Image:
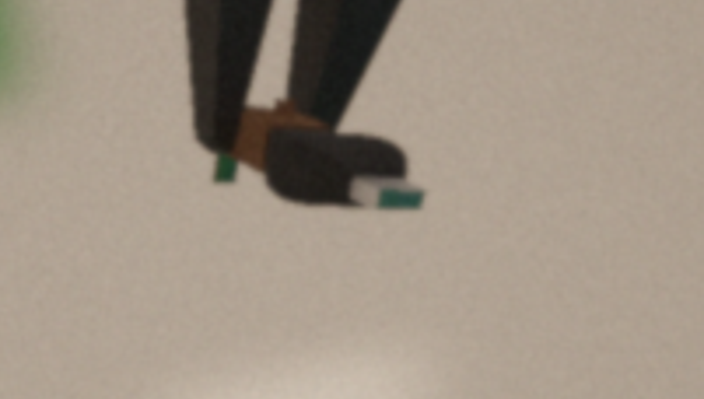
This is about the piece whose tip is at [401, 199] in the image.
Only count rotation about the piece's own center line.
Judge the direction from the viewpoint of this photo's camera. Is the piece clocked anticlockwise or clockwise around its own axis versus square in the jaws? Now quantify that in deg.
Anticlockwise, 13 degrees
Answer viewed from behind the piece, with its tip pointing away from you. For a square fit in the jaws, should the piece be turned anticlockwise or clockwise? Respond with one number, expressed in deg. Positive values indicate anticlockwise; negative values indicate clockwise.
+13
